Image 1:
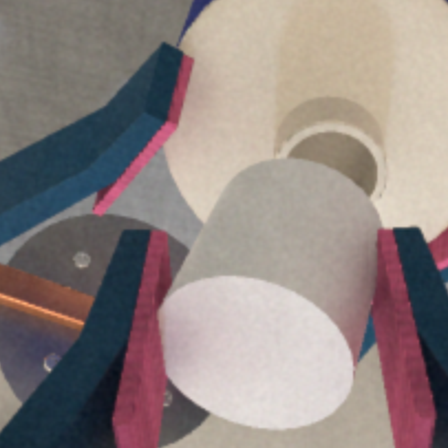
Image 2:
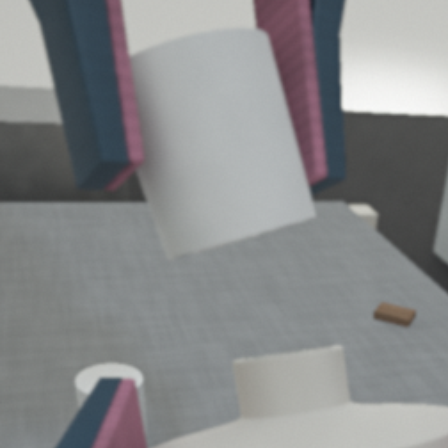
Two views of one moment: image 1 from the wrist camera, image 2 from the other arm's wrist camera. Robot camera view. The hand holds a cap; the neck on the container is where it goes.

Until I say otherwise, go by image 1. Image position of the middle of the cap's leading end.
[299, 233]
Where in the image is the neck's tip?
[330, 175]
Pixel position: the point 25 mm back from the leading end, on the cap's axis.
[259, 338]
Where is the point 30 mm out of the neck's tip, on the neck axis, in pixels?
[333, 271]
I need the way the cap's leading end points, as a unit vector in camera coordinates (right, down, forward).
[0.19, -0.65, 0.74]
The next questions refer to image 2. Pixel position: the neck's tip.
[287, 352]
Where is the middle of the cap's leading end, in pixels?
[242, 239]
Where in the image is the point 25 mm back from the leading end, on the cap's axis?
[195, 86]
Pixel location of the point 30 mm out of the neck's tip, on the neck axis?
[262, 184]
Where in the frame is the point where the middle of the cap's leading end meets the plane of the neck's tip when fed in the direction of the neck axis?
[260, 356]
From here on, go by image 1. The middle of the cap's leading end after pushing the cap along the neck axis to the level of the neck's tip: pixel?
[301, 171]
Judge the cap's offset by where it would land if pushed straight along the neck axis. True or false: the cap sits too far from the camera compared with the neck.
False
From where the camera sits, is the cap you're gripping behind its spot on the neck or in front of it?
In front
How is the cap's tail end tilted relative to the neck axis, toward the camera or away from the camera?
away
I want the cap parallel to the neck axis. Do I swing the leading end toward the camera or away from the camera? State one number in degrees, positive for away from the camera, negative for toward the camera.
+4
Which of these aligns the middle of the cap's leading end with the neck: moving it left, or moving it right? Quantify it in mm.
right, 5.2 mm
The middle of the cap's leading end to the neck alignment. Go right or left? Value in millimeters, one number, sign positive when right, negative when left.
+5.2
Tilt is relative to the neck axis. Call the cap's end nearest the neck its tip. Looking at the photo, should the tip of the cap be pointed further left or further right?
It should be pointed further left.
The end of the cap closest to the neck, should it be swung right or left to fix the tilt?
It should be swung left.
